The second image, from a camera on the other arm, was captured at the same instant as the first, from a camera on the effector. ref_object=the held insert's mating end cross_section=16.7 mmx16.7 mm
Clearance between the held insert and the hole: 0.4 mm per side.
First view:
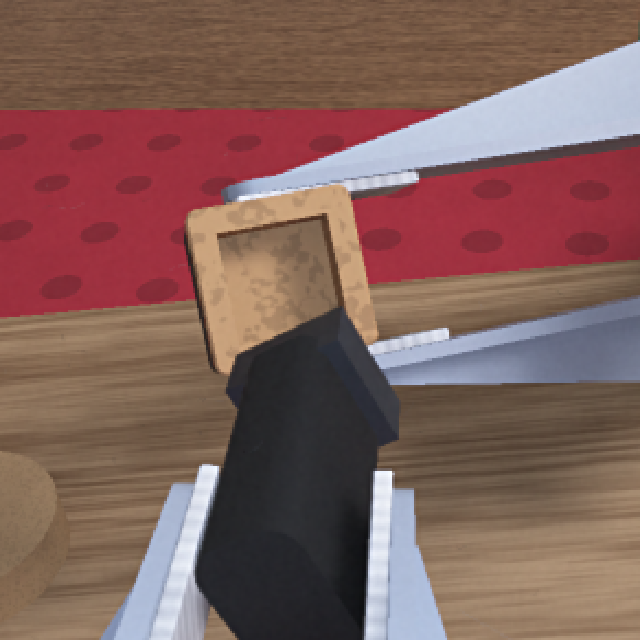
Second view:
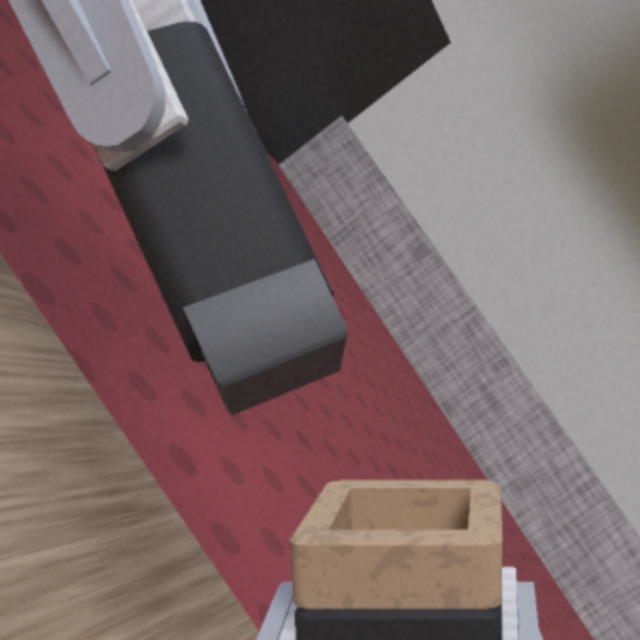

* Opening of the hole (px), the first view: [283, 278]
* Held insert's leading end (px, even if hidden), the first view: [318, 374]
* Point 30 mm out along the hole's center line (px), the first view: [306, 262]
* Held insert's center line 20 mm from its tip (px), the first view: [306, 456]
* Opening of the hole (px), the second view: [405, 507]
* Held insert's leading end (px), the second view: [287, 378]
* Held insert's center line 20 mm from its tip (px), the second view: [223, 243]
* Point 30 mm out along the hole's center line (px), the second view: [399, 281]
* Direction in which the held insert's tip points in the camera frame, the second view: [0.44, 0.89, -0.08]
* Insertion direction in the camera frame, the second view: [0.00, 0.97, 0.23]
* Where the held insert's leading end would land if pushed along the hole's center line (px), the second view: [294, 507]
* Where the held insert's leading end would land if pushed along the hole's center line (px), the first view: [304, 373]
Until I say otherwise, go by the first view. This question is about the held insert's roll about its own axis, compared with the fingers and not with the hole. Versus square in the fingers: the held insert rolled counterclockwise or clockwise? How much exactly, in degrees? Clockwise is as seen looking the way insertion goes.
28.6° counterclockwise
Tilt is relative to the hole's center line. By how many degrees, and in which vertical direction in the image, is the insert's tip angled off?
29.1° up
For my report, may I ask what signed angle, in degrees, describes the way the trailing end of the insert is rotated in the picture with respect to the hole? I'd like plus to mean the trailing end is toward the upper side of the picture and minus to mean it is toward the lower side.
-29.1°
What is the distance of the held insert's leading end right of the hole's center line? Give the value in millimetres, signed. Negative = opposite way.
3
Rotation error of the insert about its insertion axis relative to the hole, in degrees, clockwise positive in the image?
-18.6
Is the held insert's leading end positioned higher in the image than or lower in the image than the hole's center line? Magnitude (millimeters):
15 mm lower
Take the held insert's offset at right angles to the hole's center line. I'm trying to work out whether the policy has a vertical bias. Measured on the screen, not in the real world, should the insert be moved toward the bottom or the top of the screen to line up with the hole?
Top
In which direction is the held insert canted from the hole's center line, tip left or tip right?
Right
